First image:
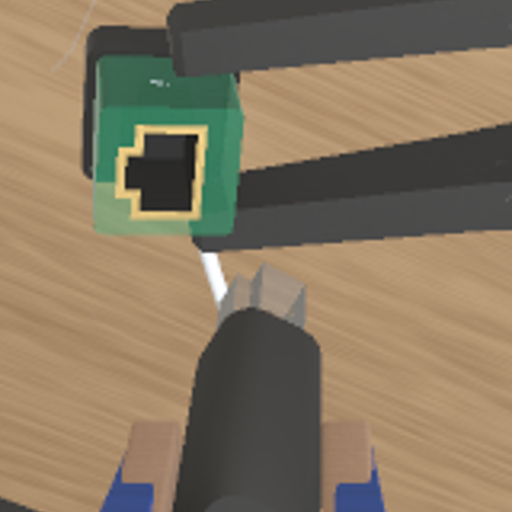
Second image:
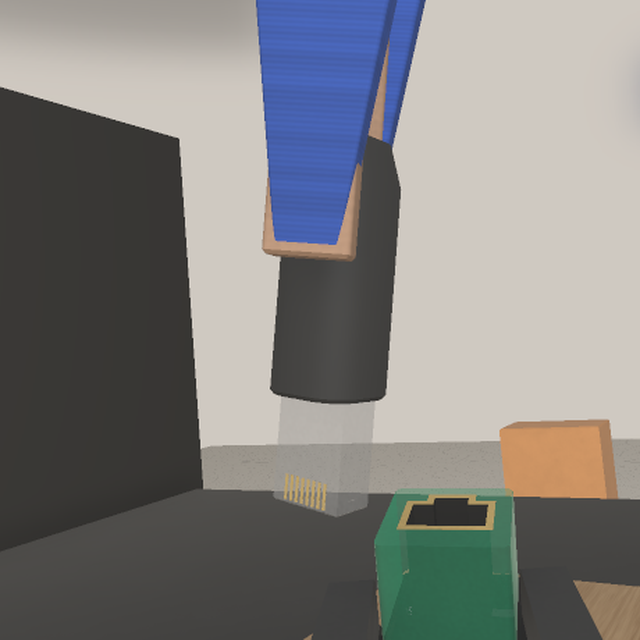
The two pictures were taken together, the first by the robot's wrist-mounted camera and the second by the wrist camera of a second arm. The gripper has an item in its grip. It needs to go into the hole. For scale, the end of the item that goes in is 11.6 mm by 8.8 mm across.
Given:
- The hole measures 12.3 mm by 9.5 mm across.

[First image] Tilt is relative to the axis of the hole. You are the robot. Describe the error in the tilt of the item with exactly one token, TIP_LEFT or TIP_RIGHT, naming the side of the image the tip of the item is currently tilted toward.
TIP_RIGHT
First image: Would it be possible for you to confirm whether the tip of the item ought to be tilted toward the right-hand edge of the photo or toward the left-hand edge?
It ought to be tilted toward the left-hand edge.
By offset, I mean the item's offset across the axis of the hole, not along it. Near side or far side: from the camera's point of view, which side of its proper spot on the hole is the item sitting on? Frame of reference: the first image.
Far side
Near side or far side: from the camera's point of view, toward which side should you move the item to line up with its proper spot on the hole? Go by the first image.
Near side
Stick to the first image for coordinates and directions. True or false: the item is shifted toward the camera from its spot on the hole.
False
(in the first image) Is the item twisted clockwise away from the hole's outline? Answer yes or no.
Yes
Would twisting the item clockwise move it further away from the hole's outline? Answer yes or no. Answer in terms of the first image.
Yes
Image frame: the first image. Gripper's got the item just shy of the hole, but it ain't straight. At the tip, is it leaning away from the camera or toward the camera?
Away
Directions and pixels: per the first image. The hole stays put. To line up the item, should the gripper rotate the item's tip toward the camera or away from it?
Rotate the tip 9.1° toward the camera.
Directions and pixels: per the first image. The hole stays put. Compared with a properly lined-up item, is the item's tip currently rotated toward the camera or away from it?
The tip is rotated 9.1° away from the camera.
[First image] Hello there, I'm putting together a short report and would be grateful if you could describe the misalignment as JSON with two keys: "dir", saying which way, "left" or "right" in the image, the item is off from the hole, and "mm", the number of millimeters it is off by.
{"dir": "right", "mm": 10}
